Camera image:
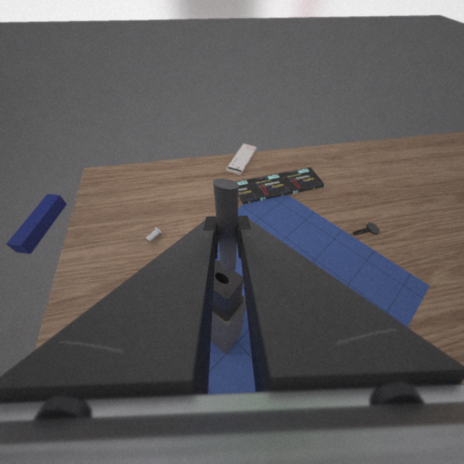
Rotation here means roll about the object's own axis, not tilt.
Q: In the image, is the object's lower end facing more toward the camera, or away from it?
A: Away
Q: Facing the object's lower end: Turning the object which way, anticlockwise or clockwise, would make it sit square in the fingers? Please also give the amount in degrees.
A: 16° clockwise
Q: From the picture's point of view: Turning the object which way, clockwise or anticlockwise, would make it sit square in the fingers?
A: Anticlockwise
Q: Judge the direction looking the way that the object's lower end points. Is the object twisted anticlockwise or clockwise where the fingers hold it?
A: Clockwise
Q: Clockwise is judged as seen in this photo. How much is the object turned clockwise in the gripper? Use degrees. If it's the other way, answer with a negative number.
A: +16
